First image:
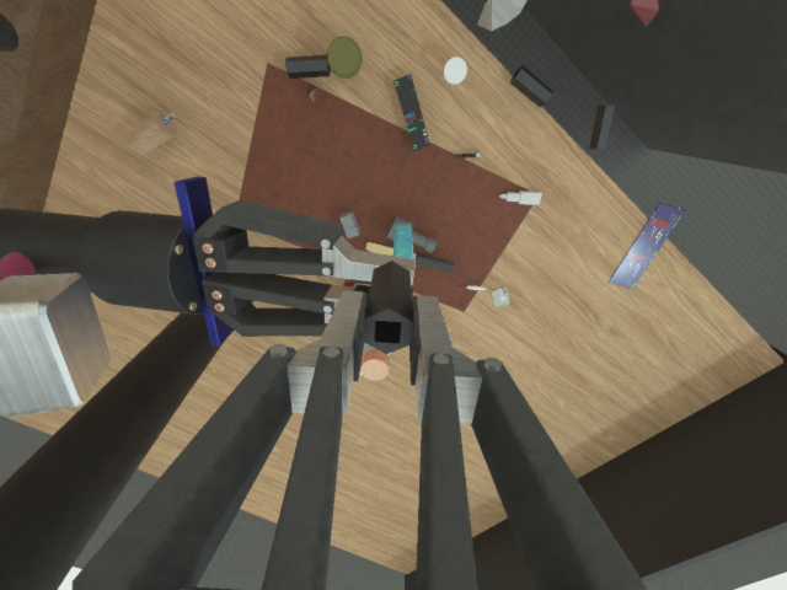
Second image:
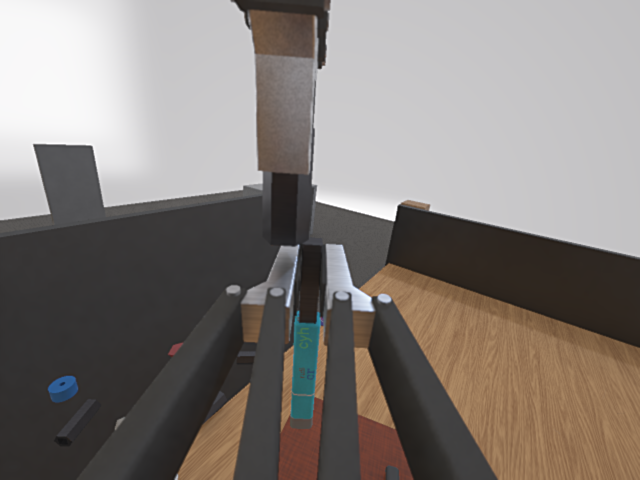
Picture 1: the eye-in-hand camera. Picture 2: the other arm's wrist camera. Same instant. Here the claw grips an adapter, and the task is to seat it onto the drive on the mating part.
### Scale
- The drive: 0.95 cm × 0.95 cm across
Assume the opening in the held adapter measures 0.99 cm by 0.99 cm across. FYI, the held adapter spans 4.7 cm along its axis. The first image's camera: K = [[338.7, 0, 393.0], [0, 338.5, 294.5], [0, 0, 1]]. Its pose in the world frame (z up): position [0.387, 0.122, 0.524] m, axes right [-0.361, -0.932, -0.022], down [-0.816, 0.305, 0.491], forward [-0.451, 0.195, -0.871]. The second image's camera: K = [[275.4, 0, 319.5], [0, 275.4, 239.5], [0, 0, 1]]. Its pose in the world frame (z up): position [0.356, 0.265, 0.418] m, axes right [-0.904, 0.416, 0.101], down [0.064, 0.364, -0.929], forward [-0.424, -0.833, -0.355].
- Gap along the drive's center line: 3.0 mm
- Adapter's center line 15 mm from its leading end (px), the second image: [286, 206]
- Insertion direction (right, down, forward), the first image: [0.02, -0.46, 0.89]
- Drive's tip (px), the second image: [312, 241]
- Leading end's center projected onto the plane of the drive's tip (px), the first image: [391, 277]
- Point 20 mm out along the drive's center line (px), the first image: [403, 319]
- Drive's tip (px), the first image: [403, 299]
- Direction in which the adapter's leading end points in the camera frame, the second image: [-0.07, 0.93, 0.36]
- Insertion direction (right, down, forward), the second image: [-0.07, 0.93, 0.36]
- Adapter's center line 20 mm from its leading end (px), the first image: [389, 298]
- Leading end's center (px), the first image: [391, 279]
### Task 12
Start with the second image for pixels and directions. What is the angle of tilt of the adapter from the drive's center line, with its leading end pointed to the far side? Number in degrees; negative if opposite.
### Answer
0
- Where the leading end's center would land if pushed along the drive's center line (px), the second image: [285, 244]
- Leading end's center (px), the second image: [285, 238]
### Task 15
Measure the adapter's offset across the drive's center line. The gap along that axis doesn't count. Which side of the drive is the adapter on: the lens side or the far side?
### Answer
the lens side
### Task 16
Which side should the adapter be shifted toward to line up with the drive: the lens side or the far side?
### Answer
the far side
